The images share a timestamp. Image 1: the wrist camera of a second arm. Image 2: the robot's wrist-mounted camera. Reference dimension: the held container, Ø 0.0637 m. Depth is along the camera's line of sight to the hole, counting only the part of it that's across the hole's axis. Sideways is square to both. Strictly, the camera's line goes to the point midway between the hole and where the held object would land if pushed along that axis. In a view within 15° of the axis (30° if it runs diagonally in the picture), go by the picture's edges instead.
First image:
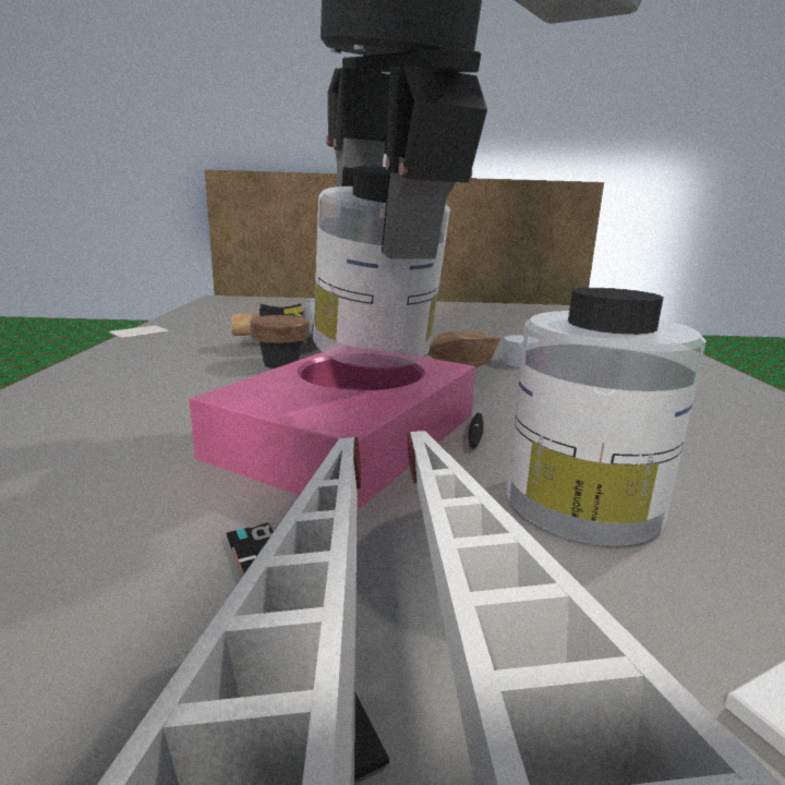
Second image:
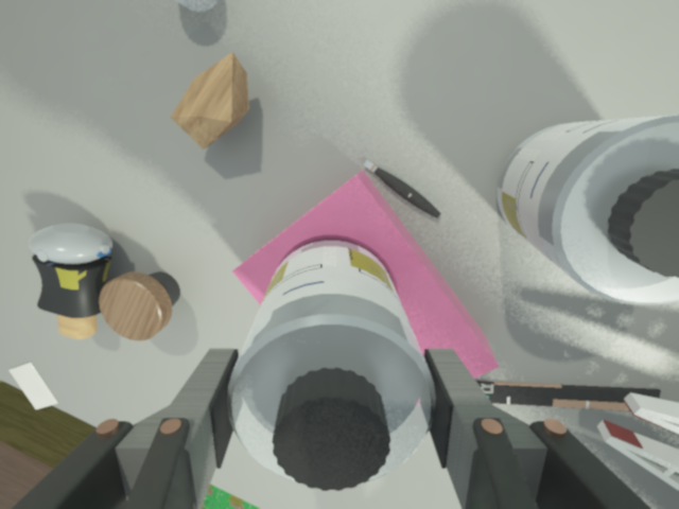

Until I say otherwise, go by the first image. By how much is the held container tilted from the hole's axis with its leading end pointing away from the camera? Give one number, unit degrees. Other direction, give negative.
10

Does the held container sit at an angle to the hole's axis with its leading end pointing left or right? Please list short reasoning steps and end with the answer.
Leading end at (371, 344)
50 mm back along its center line: (380, 254)
If it were straight, that would be at (373, 251)
The difference has a component of 6.8 px right
At about 1.94 px/mm, that's 6.8 / 1.94 = 3.5 mm
Its tail end leans asin(3.5 / 50) = 4° that way, so its leading end points left
Answer: left
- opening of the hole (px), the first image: (361, 369)
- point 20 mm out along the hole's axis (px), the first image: (361, 334)
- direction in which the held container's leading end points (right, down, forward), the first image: [-0.11, 0.88, 0.47]
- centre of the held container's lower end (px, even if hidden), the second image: (331, 298)
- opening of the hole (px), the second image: (333, 295)
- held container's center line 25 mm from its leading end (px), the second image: (331, 323)
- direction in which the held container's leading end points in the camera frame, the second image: [0.00, -0.29, 0.96]
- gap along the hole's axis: 14.5 mm
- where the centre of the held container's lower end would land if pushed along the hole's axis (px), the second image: (336, 287)
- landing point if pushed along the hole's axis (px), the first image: (371, 369)

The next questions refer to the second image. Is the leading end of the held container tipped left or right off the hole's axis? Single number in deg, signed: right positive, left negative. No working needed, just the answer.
-10
